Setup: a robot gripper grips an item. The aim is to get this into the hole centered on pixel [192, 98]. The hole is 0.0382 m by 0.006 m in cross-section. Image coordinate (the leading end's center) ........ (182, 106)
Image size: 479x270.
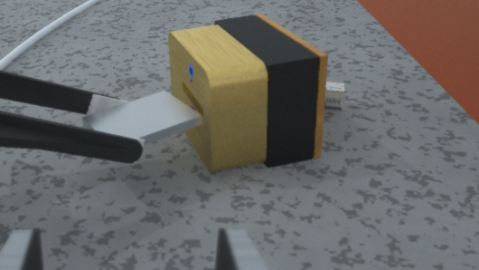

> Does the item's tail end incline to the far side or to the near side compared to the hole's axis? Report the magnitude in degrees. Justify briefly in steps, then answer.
If it were straight, the item would be seen about 76° from end-on
It's seen about 63° from end-on
Its tail end leans 76 - 63 = 13° to the near side, so its leading end points to the far side
So: near side, 13 degrees
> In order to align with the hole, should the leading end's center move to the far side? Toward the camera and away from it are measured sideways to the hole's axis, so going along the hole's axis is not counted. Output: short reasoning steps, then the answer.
Leading end at (182, 106), hole at (192, 98)
Gap along the axis ≈ 7.7 mm
Pushed straight in, it lands at (196, 104)
Its miss has a component of 3.0 px to the near side
Scale that way ≈ 0.47 px/mm
Offset = 3.0 / 0.47 = 6.4 mm
So: yes
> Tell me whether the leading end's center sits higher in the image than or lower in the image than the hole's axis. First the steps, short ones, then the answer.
Leading end at (182, 106), hole at (192, 98)
Gap along the axis ≈ 7.7 mm
Pushed straight in, it lands at (196, 104)
Its miss has a component of 5.8 px toward the bottom of the picture
Scale that way ≈ 1.81 px/mm
Offset = 5.8 / 1.81 = 3.2 mm
So: lower
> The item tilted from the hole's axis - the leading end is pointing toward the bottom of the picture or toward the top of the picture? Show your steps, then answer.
Leading end at (182, 106)
30 mm back along its center line: (134, 122)
If it were straight, that would be at (129, 115)
The difference has a component of 7.9 px toward the bottom of the picture
At about 1.89 px/mm, that's 7.9 / 1.89 = 4.2 mm
Its tail end leans asin(4.2 / 30) = 8° that way, so its leading end points toward the top of the picture
So: up
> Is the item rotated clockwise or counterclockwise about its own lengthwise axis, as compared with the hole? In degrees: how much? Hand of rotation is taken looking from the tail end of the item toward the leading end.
clockwise, 1 degree
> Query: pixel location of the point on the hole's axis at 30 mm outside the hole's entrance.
(140, 107)
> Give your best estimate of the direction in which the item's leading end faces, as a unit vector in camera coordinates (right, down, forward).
[0.88, -0.27, 0.38]
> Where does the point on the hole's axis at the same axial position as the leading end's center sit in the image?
(179, 101)
